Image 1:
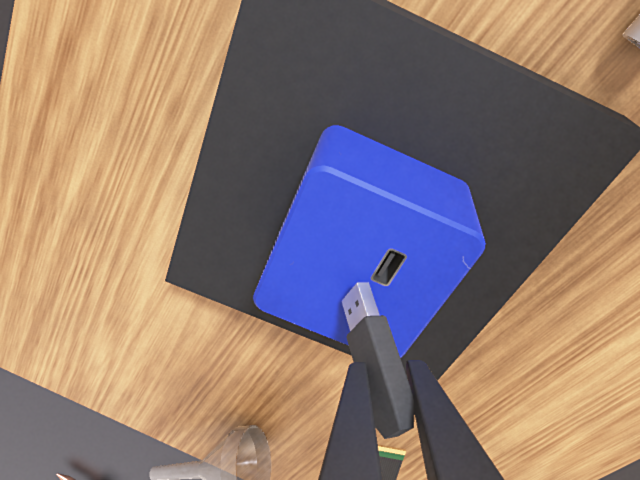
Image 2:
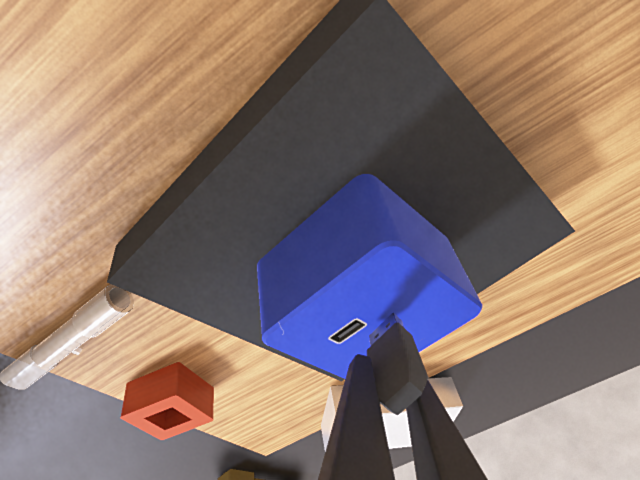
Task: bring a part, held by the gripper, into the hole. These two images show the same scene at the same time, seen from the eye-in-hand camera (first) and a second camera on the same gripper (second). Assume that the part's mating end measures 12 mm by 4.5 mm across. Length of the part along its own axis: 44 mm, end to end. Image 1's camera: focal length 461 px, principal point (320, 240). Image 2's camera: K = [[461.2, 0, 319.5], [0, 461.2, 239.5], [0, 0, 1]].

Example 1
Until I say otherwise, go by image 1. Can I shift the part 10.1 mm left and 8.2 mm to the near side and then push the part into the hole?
Not yet. That move goes the wrong way. Swing the part's back end 21° left and 25° to the near side, pivoting on its leading end. Move the part 10.1 mm right and 8.2 mm to the near side. Then push it straight in.
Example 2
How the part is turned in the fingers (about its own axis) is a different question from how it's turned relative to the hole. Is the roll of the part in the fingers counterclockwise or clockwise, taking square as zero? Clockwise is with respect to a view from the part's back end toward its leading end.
clockwise
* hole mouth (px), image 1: (388, 267)
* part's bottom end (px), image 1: (354, 291)
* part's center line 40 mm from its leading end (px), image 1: (394, 418)
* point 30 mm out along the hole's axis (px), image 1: (386, 334)
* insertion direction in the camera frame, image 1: [0.14, -0.54, 0.83]
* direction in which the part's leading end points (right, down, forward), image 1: [-0.23, -0.81, 0.53]
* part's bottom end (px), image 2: (385, 328)
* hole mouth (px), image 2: (347, 331)
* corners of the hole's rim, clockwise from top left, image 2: (329, 338), (356, 319), (365, 324), (339, 342)
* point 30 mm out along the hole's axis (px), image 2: (366, 411)
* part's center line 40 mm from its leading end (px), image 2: (401, 390)
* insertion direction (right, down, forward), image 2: [-0.15, -0.67, 0.73]
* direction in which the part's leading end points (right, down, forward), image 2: [0.04, -0.22, 0.98]
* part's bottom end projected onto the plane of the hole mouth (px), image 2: (383, 320)
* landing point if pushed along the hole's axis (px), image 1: (355, 285)
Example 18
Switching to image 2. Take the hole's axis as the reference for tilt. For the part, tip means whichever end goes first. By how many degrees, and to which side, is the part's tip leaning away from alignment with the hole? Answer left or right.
3 degrees, right
